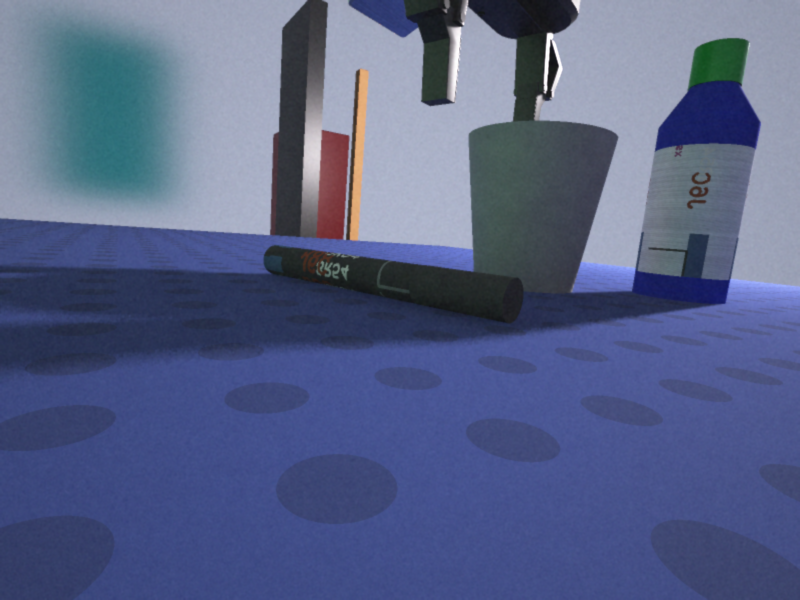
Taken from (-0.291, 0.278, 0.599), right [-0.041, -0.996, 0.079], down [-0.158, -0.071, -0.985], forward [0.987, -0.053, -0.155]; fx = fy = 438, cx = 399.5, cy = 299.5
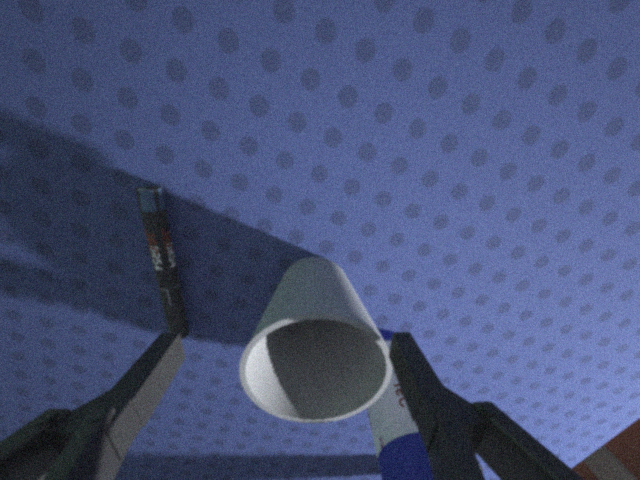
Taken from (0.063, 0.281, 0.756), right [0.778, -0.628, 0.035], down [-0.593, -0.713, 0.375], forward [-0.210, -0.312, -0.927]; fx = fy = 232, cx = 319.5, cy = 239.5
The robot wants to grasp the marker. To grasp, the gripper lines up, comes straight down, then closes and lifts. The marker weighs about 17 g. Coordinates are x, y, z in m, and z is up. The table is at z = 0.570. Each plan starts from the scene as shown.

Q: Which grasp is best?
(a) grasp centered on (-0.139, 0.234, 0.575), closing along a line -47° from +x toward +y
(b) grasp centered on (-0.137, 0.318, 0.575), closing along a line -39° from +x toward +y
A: (a)

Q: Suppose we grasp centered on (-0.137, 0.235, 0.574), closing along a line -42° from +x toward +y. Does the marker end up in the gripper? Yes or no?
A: Yes

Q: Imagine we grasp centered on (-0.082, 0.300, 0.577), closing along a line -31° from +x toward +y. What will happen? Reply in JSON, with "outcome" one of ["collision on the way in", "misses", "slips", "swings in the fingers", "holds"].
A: {"outcome": "holds"}

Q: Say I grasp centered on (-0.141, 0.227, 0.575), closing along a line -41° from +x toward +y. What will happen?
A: It's held firmly, and lifts cleanly.

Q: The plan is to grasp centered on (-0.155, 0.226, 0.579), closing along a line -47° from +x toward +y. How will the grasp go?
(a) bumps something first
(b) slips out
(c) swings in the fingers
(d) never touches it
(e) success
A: d

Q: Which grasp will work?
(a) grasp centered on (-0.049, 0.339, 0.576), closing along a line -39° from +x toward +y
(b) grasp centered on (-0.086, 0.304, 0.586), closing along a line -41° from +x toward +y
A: (a)

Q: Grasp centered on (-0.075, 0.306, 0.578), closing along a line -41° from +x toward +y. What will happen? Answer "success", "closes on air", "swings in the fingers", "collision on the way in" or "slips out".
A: success
